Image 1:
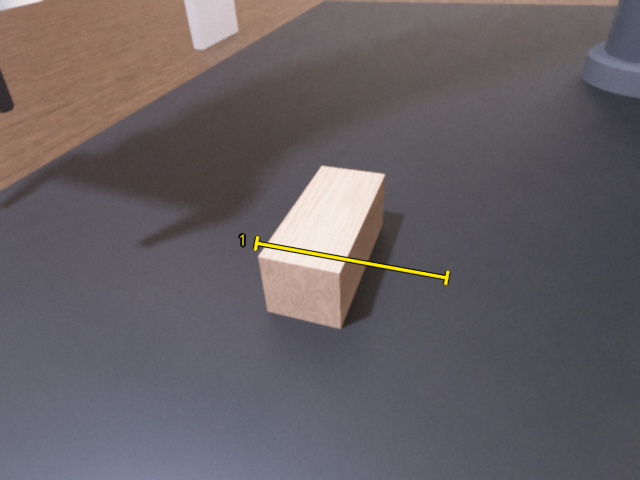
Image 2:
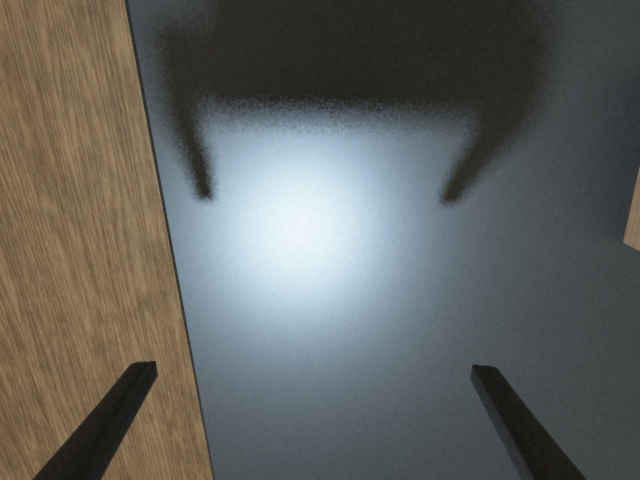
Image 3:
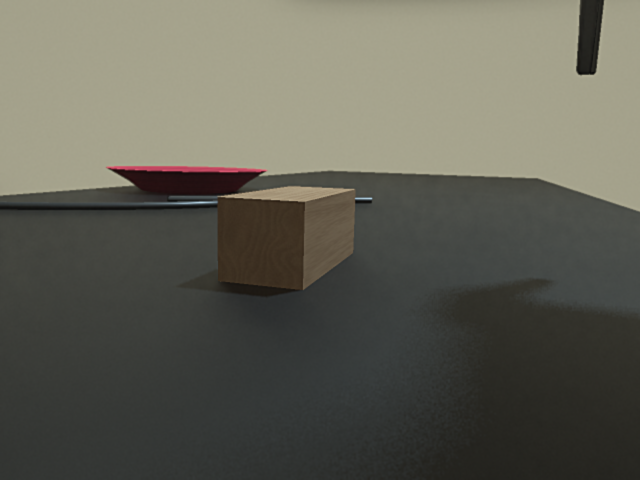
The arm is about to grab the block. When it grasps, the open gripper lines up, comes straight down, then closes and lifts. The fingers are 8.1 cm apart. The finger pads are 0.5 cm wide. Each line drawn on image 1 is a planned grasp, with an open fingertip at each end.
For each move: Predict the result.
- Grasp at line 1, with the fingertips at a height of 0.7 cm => It's held firmly, and lifts cleanly.
